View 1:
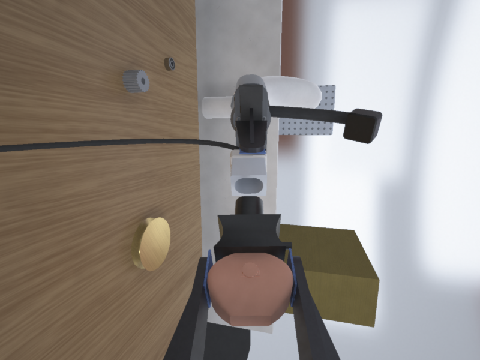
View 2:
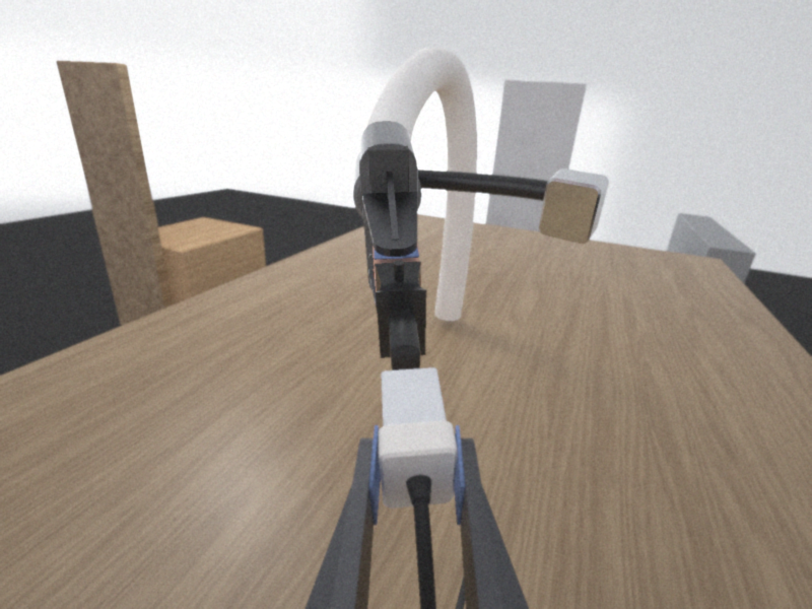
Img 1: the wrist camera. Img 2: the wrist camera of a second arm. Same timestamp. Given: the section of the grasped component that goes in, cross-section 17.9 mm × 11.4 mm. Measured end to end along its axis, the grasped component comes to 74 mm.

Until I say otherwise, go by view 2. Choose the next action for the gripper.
It's lined up and straight, so guide it straight in.
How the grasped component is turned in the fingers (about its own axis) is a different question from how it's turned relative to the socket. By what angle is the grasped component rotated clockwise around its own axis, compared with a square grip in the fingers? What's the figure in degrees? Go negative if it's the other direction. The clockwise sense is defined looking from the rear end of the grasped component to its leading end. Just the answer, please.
0
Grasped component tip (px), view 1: [249, 202]
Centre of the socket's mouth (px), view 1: [248, 186]
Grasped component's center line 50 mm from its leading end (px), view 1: [250, 270]
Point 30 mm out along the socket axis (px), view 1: [249, 216]
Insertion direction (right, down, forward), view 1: [0.00, -0.61, 0.79]
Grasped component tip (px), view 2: [405, 361]
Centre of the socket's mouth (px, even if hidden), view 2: [409, 395]
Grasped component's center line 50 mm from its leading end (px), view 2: [398, 287]
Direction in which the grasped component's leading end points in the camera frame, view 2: [0.09, 0.60, -0.79]
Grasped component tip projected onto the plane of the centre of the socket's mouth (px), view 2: [409, 395]
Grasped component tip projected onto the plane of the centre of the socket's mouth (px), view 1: [248, 186]
